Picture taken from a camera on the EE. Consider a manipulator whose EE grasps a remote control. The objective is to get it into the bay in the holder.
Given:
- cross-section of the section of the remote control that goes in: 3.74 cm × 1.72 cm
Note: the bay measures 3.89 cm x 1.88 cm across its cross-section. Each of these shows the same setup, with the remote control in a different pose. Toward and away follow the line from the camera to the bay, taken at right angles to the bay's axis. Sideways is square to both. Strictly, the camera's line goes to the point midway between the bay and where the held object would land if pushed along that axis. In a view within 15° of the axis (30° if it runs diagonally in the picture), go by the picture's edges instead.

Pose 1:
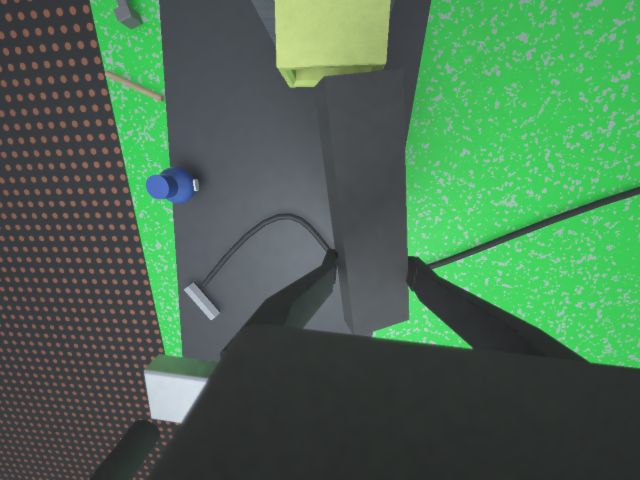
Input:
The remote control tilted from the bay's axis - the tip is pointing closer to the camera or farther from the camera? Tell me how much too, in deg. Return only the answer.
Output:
Closer, 6°

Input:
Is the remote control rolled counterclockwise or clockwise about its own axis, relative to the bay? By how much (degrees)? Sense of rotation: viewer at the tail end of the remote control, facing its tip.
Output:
Clockwise, 20°

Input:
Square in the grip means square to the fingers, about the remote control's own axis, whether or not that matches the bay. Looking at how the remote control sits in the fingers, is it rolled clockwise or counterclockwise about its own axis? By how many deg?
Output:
Clockwise, 21°

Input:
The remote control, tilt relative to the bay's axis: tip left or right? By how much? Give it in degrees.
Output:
Left, 8°

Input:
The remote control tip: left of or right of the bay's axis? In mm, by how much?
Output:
Right, 12.2 mm

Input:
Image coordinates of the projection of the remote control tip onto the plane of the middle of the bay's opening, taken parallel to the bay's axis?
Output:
[357, 69]

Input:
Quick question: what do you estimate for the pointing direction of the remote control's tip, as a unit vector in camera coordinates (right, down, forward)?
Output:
[-0.15, -0.93, -0.33]

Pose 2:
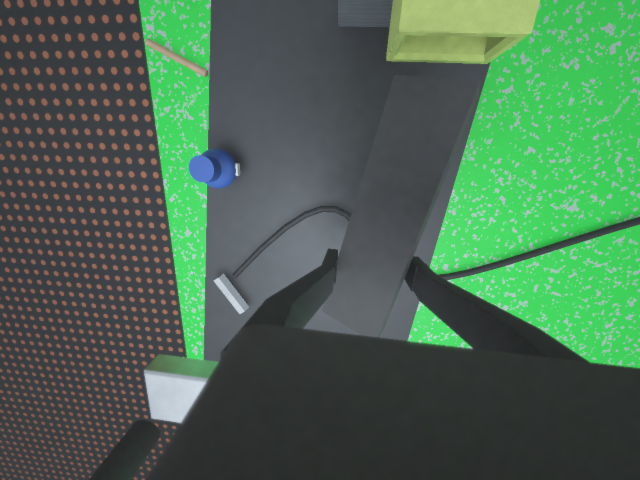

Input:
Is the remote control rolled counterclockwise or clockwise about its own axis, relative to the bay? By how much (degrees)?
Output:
Counterclockwise, 27°

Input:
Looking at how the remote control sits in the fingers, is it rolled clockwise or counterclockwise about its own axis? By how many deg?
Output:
Counterclockwise, 27°

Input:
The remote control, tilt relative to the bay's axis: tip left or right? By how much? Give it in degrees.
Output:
Right, 11°

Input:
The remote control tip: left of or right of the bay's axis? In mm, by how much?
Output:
Left, 2.4 mm

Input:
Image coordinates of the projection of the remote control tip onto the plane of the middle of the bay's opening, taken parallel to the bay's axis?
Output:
[440, 58]

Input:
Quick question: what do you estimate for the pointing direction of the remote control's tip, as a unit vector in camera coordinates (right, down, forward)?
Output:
[0.25, -0.93, -0.28]

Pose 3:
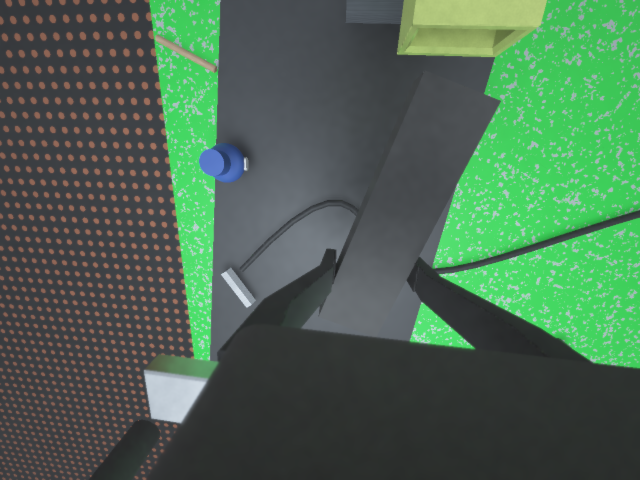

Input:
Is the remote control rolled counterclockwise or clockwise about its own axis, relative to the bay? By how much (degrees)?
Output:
Clockwise, 2°

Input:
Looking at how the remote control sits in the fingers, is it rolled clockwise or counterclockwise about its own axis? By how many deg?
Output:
Clockwise, 2°

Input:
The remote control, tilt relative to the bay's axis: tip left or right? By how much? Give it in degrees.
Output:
Right, 16°

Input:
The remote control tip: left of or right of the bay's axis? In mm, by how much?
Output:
Right, 2.0 mm

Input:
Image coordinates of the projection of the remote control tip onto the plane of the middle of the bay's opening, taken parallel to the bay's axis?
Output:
[462, 45]

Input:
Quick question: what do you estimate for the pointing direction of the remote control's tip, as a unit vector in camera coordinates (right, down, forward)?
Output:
[0.34, -0.90, -0.28]

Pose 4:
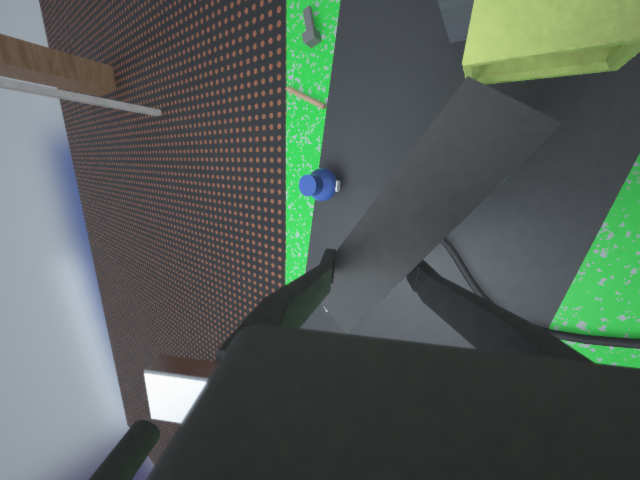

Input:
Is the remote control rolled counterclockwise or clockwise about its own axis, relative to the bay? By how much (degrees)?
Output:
Counterclockwise, 2°

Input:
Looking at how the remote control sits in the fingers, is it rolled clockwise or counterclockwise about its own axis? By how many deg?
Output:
Counterclockwise, 35°

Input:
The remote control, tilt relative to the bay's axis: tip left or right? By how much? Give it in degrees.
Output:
Right, 30°

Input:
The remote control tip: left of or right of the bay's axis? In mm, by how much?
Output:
Left, 5.7 mm

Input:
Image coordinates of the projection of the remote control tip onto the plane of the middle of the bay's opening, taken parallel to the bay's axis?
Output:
[519, 68]

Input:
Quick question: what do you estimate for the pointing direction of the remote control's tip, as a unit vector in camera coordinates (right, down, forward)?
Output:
[0.48, -0.73, -0.49]

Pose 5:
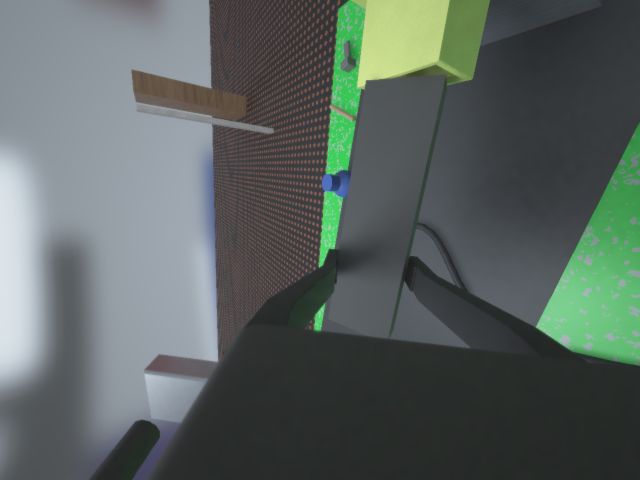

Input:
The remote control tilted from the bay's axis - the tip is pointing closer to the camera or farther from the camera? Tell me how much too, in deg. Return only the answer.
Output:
Farther, 3°

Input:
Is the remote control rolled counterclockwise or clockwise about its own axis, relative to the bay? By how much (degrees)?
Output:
Clockwise, 27°

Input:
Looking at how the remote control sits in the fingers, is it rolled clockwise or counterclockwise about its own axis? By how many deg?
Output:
Counterclockwise, 24°

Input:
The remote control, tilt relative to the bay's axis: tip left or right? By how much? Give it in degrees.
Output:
Right, 2°

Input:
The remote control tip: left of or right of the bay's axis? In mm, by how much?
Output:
Left, 1.5 mm

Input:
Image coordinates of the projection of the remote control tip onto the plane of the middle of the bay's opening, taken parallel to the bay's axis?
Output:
[406, 82]

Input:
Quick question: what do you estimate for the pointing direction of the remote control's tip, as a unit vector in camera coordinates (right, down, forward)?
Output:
[0.13, -0.97, -0.21]

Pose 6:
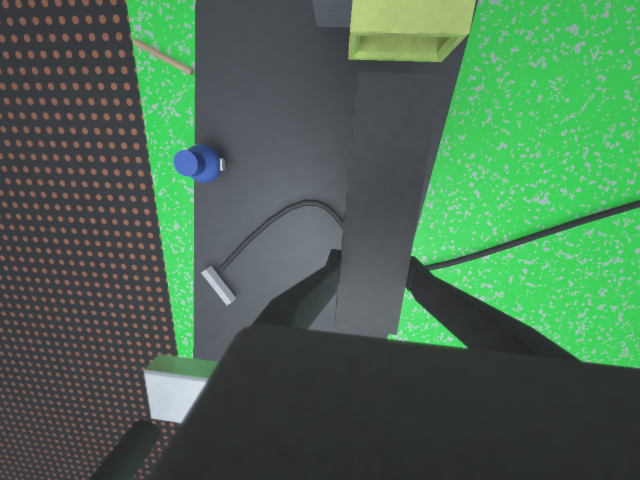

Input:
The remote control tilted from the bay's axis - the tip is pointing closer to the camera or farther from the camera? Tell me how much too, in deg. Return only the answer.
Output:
0°

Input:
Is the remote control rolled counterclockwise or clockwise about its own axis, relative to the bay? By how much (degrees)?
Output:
0°

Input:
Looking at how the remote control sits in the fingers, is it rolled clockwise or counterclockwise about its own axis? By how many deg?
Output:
0°

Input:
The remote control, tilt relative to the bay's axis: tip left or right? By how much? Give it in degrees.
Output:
0°

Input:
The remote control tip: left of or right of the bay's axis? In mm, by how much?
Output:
0.0 mm

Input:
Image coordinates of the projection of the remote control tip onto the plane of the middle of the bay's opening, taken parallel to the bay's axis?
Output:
[400, 48]

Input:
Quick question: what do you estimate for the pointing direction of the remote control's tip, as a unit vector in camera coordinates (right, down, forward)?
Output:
[0.06, -0.96, -0.27]
